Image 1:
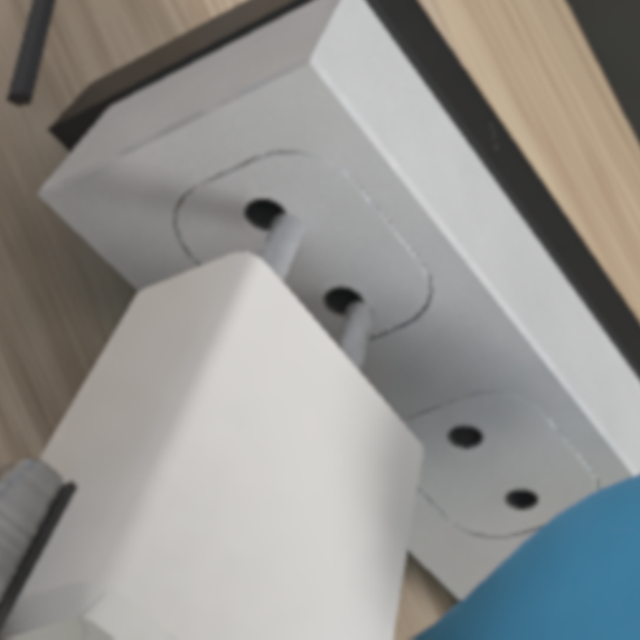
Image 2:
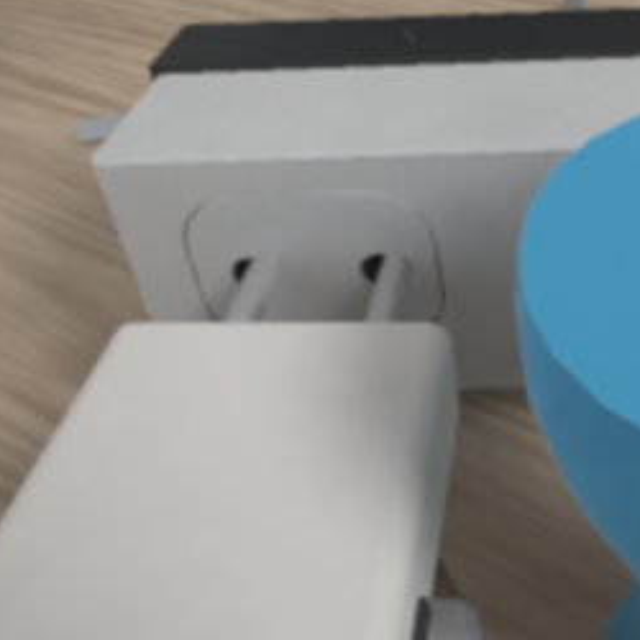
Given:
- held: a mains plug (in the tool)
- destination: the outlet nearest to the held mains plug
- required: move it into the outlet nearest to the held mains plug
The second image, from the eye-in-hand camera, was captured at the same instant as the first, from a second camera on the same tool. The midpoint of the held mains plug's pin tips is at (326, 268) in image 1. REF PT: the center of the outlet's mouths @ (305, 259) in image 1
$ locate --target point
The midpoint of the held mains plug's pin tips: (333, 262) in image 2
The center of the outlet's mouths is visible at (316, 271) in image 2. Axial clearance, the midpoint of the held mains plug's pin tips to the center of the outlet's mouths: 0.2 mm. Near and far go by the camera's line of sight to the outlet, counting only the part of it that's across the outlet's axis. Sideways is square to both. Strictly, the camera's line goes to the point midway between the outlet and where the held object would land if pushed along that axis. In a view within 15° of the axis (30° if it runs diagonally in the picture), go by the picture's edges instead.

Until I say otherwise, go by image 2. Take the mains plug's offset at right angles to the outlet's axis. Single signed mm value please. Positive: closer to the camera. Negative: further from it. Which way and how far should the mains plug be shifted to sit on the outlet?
-2.8
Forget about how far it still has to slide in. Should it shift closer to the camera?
No
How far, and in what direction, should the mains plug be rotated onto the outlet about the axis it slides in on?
2 degrees counterclockwise
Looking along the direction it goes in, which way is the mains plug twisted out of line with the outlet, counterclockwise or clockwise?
It's twisted 2° clockwise out of line.
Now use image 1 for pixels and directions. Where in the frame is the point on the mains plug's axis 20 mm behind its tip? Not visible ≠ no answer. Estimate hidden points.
(288, 380)
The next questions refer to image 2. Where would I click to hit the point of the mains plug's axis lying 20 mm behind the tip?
(292, 374)
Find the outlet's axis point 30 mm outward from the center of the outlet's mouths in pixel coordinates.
(246, 454)
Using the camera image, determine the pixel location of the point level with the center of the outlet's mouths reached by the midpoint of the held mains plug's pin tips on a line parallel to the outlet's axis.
(333, 261)
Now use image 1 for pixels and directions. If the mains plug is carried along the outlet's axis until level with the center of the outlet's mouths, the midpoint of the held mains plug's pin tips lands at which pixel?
(327, 267)
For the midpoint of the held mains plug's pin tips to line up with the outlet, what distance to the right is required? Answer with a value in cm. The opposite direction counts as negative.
-0.33
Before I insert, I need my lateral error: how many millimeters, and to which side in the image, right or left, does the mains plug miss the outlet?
3.3 mm, right
